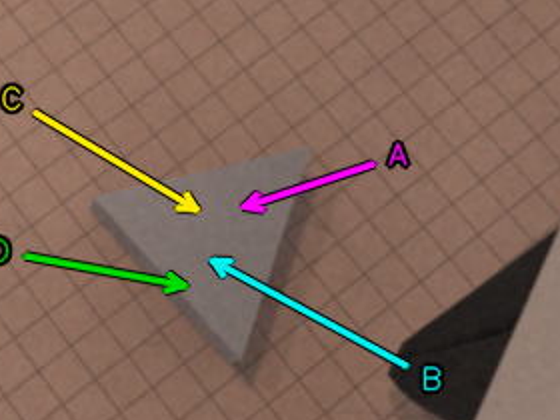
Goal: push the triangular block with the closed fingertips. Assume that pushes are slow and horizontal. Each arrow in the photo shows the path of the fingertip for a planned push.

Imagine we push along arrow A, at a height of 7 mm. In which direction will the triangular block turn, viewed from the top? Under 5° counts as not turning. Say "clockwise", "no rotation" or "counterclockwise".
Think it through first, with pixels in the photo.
The push goes from (372, 164) to (244, 206).
In the photo, it goes mostly left.
The center of mass is at (209, 238).
The push's line passes above the center of mass.
Pushing left, above the center of mass, turns it counterclockwise.
Answer: counterclockwise
